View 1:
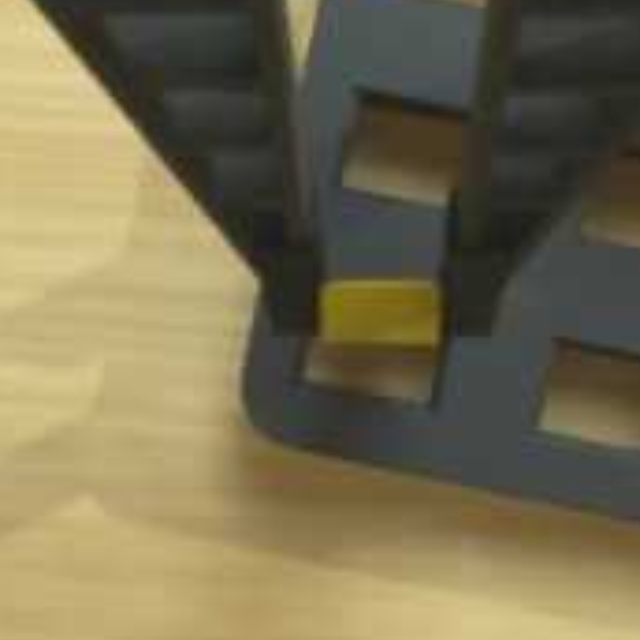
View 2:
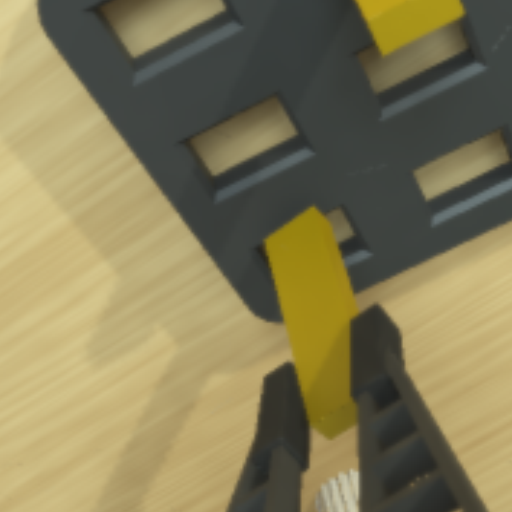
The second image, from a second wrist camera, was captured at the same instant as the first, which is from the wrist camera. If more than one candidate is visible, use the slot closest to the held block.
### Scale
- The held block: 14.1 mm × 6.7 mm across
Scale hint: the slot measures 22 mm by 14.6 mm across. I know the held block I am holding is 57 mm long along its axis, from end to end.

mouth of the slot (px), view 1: (373, 352)
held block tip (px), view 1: (385, 301)
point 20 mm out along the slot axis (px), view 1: (372, 358)
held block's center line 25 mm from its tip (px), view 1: (384, 306)
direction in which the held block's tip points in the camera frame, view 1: [0.04, -0.06, 1.00]
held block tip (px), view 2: (297, 231)
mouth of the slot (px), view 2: (311, 252)
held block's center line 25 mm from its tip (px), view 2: (317, 303)
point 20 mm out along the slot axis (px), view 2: (327, 307)
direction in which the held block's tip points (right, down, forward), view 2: [-0.21, -0.70, 0.69]
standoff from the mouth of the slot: 1.4 mm
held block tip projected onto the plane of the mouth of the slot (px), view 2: (296, 227)
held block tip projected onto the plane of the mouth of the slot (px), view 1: (385, 301)

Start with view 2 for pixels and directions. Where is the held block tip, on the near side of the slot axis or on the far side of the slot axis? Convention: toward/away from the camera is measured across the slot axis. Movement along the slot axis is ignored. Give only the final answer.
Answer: near side

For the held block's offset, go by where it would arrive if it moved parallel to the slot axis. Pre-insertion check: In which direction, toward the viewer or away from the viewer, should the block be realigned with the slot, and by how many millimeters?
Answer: Away from the viewer, 8.5 mm

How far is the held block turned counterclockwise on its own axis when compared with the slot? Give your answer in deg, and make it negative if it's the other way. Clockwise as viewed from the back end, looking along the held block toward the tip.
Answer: 11

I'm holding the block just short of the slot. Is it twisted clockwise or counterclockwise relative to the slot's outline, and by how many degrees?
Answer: Counterclockwise, 11 degrees.

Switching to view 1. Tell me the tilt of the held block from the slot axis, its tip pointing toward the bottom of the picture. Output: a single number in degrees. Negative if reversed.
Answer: -1

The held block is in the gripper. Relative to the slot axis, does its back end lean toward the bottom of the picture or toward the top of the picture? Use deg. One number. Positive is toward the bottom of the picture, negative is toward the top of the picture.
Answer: 1
